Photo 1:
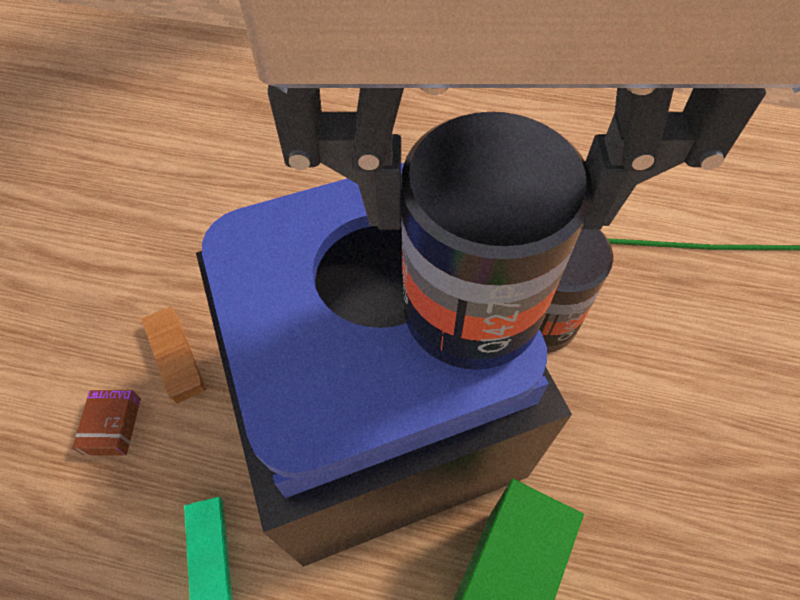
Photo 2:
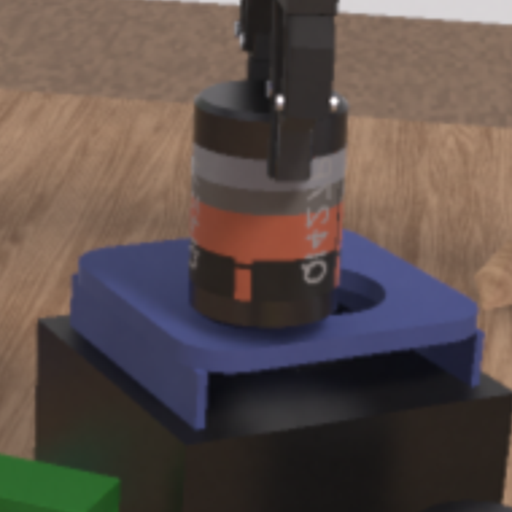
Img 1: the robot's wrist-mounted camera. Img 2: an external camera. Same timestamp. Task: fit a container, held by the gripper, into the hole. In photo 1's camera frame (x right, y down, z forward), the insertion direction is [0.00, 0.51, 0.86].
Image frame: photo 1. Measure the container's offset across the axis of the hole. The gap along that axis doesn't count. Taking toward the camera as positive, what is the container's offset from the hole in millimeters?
17.8 mm

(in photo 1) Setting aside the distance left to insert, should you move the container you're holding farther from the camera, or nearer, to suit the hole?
Farther

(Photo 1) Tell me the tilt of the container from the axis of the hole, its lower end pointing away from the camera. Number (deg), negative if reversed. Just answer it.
1
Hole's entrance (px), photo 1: (381, 267)
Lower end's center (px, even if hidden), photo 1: (471, 308)
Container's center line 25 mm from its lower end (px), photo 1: (479, 267)
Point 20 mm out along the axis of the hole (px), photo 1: (379, 232)
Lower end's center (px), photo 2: (262, 307)
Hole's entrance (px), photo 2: (309, 288)
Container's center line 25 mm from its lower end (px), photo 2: (265, 228)
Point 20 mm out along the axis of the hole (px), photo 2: (314, 228)
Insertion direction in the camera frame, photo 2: [-0.05, 0.92, 0.40]
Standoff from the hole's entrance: 4.7 mm
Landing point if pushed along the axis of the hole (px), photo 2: (261, 321)
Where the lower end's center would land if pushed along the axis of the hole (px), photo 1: (470, 315)

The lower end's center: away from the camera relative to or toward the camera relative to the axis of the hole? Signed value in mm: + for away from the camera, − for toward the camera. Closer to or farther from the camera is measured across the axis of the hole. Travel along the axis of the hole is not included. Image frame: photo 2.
-33.7

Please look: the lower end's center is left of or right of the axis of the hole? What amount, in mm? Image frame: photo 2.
14.2 mm left

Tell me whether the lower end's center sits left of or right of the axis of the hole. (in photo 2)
Left
